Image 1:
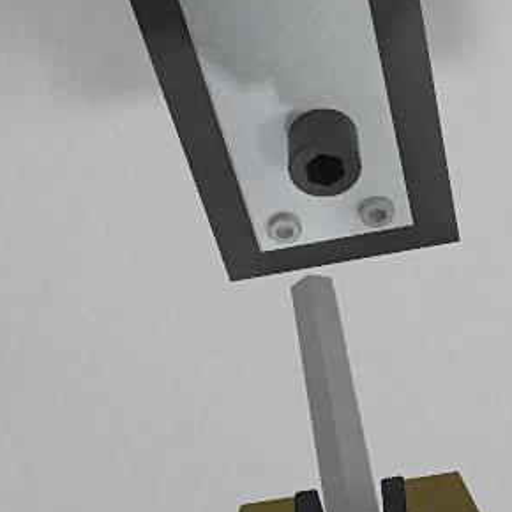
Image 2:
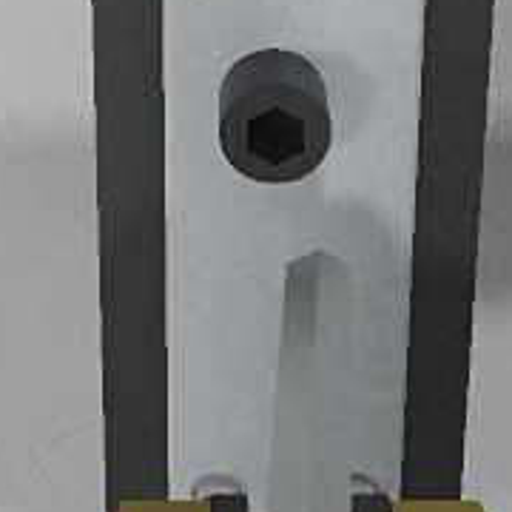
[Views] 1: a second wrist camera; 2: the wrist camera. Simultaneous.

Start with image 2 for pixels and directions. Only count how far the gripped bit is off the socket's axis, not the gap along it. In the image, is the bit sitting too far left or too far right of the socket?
Right

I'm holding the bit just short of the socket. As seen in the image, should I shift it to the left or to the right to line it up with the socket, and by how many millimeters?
To the left, 2.6 mm

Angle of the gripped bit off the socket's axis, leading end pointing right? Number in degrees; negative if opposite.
5

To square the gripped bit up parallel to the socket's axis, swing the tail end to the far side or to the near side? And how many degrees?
5° to the far side

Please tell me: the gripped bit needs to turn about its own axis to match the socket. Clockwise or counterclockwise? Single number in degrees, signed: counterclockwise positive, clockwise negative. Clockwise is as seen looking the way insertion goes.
0
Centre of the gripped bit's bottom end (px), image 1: (312, 287)
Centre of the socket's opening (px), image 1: (325, 170)
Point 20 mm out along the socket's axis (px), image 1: (331, 259)
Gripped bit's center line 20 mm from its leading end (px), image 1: (335, 415)
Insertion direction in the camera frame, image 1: [-0.03, -0.57, 0.82]
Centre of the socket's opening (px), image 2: (275, 136)
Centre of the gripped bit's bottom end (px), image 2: (318, 280)
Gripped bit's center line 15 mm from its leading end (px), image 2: (314, 377)
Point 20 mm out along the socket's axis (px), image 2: (284, 243)
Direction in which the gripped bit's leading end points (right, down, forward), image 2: [0.09, -0.27, 0.96]
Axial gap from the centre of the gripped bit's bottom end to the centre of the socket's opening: 25.2 mm
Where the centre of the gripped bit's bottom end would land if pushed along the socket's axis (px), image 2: (302, 139)
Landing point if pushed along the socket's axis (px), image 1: (307, 171)

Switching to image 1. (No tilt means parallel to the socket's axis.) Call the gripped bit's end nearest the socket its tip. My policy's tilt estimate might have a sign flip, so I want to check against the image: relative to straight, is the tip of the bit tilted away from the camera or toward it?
The tip is tilted toward the camera.

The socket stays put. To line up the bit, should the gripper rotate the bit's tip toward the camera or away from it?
Rotate the tip 3° away from the camera.
